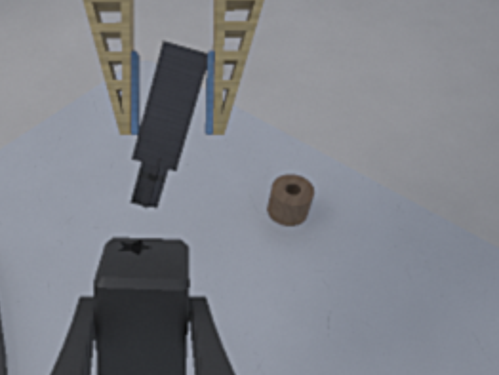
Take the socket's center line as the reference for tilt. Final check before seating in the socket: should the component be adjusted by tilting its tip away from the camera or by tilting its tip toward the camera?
It should be adjusted by tilting its tip 6° away from the camera.
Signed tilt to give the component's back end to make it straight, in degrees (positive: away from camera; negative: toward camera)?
-6°
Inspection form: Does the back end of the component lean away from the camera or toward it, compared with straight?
The back end leans 6° away from the camera.
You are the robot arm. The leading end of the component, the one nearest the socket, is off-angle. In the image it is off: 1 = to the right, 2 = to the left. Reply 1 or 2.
2
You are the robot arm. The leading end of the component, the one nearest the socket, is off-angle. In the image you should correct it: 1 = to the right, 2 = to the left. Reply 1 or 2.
1
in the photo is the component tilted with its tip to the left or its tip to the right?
left
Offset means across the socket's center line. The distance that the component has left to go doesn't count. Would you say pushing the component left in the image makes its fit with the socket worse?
No
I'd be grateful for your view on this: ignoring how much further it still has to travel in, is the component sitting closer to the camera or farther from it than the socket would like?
farther
